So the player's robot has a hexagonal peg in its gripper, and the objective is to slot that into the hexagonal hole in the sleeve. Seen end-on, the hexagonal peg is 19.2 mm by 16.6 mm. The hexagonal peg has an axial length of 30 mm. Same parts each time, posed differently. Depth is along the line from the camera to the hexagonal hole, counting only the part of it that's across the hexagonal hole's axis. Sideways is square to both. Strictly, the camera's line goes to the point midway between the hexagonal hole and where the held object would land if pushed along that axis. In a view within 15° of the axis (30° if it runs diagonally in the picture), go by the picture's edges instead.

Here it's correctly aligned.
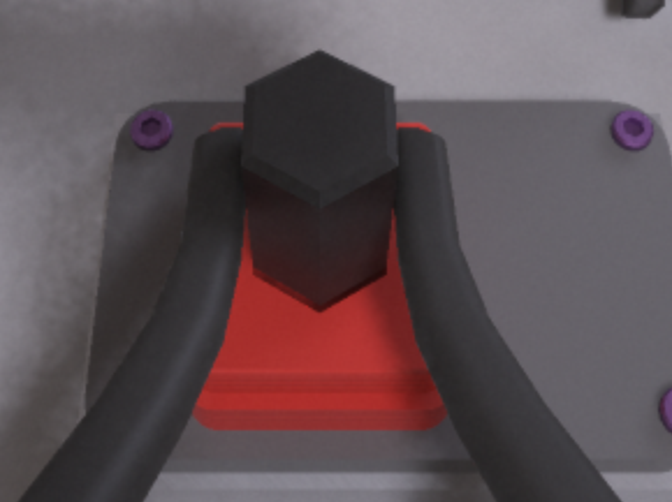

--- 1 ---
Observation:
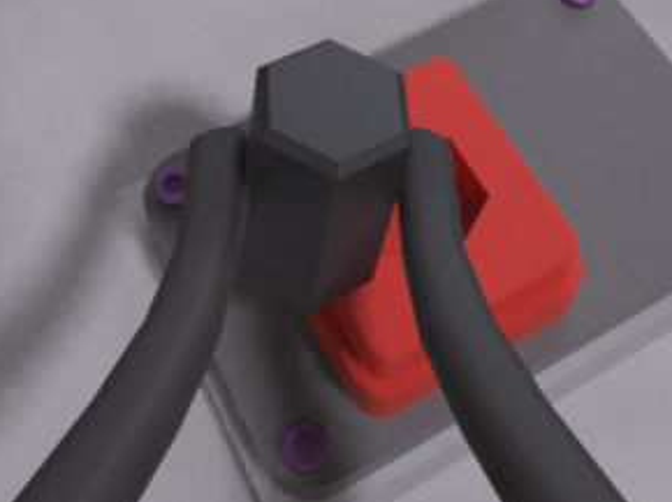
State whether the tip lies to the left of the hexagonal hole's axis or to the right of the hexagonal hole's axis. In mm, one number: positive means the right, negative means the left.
-14
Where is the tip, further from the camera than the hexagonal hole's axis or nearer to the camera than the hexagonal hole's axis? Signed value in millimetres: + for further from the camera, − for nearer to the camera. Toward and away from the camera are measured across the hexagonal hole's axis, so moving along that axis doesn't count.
-10
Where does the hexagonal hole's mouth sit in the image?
[415, 194]
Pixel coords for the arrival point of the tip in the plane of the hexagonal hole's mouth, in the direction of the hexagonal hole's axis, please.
[303, 257]

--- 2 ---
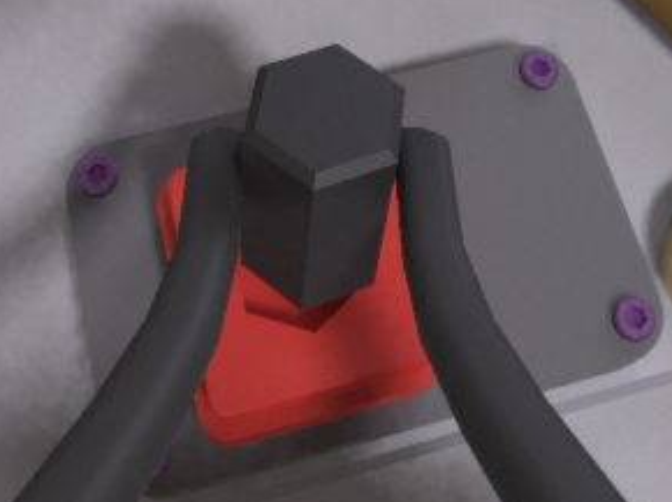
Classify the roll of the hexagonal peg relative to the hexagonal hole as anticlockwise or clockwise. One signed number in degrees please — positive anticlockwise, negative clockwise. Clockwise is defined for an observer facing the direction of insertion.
-23
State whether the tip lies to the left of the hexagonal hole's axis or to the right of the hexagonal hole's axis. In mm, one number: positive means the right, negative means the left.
2
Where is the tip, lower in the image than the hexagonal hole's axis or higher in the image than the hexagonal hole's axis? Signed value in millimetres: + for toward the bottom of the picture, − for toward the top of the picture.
1
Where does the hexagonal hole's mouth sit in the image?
[297, 261]
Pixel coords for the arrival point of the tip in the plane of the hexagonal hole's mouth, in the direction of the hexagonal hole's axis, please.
[309, 269]

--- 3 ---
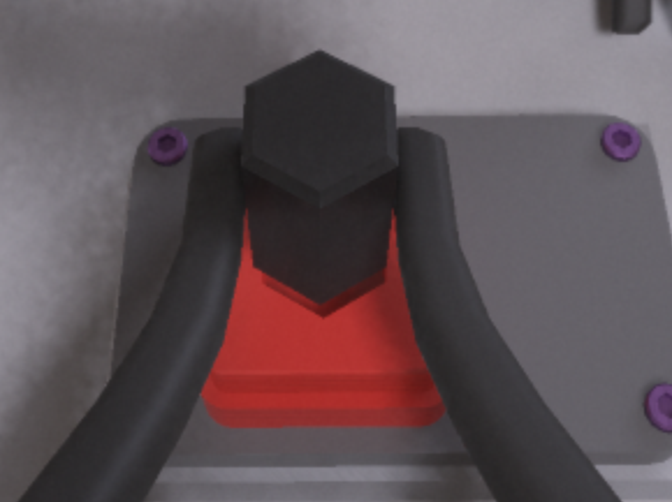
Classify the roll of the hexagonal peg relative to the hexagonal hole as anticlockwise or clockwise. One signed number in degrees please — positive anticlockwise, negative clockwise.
0
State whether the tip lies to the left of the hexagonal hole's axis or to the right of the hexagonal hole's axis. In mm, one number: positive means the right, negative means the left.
0
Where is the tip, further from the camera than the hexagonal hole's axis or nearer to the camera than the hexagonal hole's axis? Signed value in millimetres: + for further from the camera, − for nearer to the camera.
-3
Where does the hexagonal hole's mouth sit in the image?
[323, 247]
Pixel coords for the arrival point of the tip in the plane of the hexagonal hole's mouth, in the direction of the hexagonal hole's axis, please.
[321, 271]

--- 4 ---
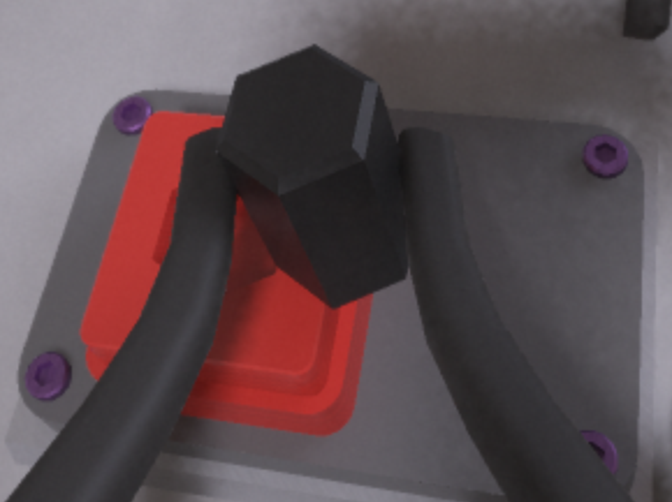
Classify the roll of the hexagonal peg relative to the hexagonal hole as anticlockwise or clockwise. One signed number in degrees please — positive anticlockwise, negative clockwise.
0
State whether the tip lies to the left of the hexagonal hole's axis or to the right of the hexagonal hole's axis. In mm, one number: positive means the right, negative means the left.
14
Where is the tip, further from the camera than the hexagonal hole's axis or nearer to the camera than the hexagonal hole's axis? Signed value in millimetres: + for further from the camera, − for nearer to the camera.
-10
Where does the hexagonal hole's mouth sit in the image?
[222, 230]
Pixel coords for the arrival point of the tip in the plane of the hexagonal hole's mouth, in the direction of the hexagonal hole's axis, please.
[349, 243]

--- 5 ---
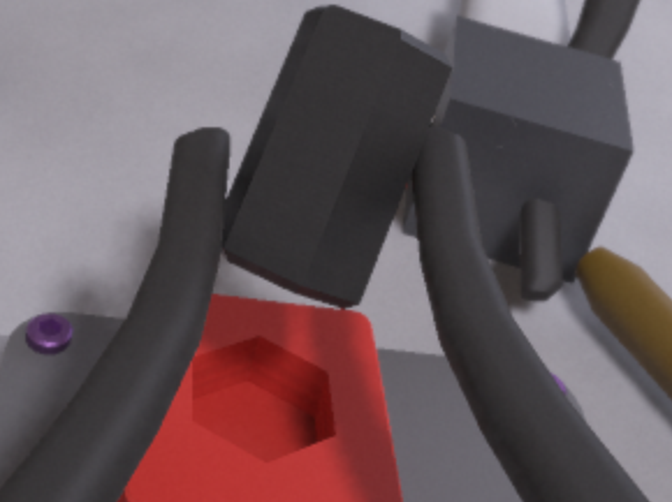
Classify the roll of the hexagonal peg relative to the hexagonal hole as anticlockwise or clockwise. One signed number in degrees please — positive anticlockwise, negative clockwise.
-2
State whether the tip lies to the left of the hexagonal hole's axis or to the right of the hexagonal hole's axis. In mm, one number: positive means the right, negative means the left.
-2
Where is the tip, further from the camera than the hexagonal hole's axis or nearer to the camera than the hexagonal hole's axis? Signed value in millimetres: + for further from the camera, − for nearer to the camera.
0
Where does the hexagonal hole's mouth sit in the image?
[262, 395]
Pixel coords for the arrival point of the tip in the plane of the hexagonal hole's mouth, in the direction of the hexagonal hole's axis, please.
[248, 393]

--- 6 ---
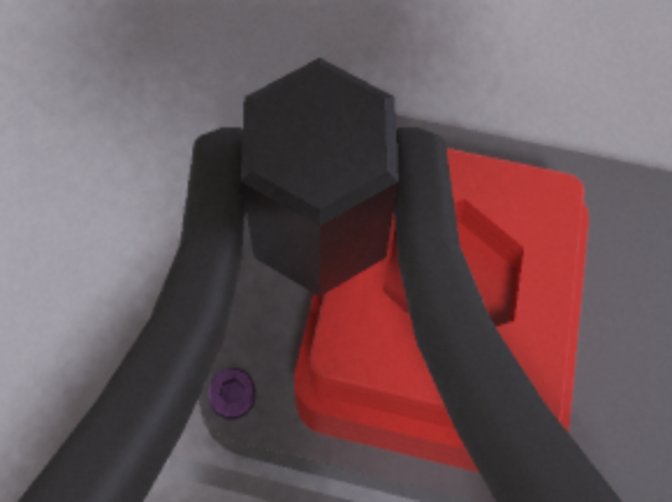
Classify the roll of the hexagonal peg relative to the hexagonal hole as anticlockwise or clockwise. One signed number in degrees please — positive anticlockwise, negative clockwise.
13
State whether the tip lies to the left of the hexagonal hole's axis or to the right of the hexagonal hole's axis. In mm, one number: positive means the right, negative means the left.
-18
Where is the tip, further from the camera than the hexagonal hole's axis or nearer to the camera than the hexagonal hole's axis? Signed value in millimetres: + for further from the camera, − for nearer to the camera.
3
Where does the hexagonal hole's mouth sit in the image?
[453, 268]
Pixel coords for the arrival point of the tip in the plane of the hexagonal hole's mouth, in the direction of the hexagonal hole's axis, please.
[320, 231]
